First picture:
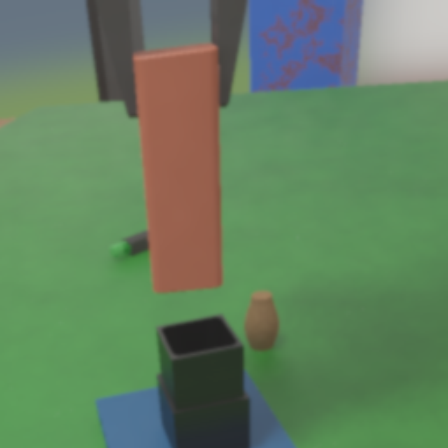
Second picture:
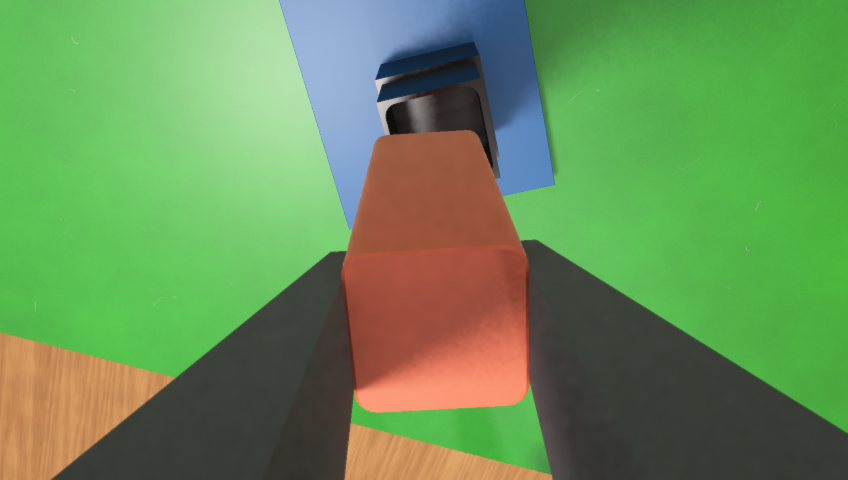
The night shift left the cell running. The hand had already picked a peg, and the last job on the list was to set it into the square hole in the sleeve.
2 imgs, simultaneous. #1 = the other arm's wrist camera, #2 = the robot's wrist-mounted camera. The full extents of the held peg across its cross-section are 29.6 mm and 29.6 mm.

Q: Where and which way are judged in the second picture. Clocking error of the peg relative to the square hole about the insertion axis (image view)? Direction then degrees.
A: CW 10 deg
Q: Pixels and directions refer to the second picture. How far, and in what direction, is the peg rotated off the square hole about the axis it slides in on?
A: 10 degrees clockwise
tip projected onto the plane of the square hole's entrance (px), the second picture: [428, 151]
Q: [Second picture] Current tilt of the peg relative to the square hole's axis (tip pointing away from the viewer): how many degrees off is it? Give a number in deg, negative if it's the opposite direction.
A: +3
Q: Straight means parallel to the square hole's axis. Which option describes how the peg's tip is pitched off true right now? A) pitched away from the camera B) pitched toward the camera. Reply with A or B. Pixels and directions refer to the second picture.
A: A
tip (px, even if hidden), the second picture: [429, 183]
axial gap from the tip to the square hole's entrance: 30.7 mm
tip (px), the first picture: [186, 278]
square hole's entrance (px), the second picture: [440, 141]
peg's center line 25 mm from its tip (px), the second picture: [430, 212]
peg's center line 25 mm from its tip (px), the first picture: [182, 221]
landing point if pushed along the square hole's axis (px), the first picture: [190, 339]
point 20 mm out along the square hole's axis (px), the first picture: [195, 296]
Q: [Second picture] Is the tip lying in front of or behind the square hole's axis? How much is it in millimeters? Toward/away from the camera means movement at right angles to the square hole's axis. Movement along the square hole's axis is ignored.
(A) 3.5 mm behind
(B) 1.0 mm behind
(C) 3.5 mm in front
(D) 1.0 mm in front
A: A
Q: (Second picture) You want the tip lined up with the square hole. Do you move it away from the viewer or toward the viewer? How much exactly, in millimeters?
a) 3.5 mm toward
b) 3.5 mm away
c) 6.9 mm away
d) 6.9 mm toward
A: a
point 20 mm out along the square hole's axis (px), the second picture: [441, 160]
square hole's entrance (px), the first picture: [197, 335]
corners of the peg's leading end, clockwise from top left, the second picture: [374, 137], [477, 130], [480, 228], [382, 233]
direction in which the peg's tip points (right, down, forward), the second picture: [0.00, -0.36, 0.93]
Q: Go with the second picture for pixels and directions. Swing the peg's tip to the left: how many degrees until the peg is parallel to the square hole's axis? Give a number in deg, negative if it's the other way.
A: -1
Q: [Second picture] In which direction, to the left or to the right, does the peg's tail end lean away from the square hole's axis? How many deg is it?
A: 1 degree right
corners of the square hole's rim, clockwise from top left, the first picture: [159, 327], [219, 315], [239, 344], [174, 357]
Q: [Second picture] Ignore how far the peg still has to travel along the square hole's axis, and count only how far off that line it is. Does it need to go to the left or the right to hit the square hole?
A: right
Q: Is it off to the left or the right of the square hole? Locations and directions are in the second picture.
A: left
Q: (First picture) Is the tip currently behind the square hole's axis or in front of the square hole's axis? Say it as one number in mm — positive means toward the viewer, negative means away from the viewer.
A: +3.6
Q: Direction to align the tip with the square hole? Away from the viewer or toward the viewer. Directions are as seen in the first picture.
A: away
